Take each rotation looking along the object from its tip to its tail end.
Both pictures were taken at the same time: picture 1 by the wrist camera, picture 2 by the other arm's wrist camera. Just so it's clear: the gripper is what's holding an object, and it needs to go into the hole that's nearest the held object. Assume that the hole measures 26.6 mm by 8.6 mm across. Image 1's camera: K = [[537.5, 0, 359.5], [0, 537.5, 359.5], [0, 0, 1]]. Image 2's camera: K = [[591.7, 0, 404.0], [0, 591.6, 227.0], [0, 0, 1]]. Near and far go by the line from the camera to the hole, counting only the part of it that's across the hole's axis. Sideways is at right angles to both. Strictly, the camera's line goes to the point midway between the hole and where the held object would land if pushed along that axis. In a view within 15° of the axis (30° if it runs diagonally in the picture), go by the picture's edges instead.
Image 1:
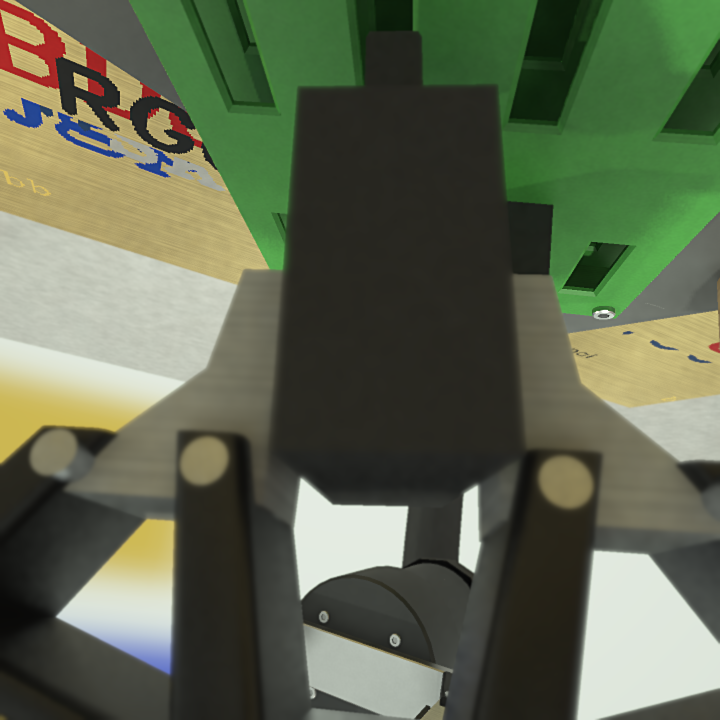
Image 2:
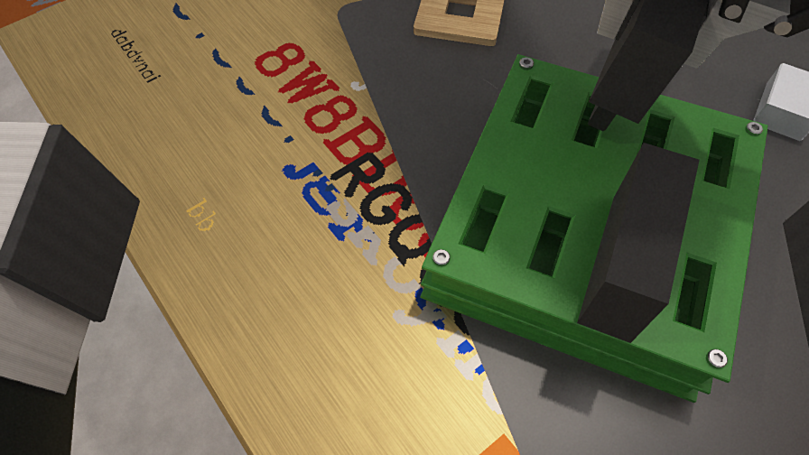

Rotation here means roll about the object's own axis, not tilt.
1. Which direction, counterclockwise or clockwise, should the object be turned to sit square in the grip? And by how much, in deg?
clockwise, 2.8°

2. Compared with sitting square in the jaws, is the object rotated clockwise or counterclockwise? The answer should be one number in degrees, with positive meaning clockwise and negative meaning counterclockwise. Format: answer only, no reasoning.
-2.8
